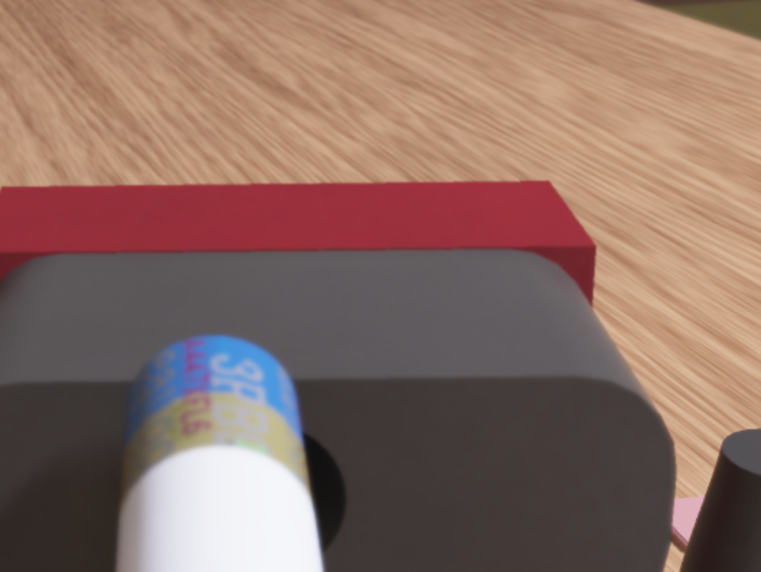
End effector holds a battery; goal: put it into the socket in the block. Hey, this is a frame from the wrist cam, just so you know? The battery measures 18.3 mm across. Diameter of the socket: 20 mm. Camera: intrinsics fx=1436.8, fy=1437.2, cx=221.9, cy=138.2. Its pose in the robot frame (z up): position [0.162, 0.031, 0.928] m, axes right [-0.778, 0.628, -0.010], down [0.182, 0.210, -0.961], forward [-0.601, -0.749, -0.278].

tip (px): (211, 409)
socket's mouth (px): (257, 501)
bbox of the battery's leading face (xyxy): [126, 334, 295, 480]
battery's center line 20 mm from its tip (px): (216, 523)
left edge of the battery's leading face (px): (126, 412)
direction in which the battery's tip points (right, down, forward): [-0.03, -0.36, 0.93]
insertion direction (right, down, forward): [0.00, -0.28, 0.96]
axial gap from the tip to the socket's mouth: 3.9 mm
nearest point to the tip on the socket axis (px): (258, 519)
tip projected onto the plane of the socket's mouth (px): (211, 393)

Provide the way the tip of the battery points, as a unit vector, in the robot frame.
[-0.60, -0.79, 0.09]

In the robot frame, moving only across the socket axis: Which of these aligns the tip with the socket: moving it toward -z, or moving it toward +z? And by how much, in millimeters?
-z, 13.4 mm

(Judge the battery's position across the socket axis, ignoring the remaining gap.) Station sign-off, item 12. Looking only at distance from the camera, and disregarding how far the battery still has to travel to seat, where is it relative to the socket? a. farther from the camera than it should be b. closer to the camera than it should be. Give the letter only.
b

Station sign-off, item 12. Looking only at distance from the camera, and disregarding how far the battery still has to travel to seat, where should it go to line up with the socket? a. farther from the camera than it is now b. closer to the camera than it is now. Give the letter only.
a

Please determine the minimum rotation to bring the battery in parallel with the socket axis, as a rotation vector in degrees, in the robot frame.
[4, -3, -1]

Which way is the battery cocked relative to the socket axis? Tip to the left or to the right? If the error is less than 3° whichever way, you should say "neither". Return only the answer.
neither

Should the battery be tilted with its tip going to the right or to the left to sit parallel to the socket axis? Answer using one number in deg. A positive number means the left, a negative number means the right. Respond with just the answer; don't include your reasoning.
-1

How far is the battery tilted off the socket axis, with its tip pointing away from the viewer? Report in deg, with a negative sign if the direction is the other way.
-5

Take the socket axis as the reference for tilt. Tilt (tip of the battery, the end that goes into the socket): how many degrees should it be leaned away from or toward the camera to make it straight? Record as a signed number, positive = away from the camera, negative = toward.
5°
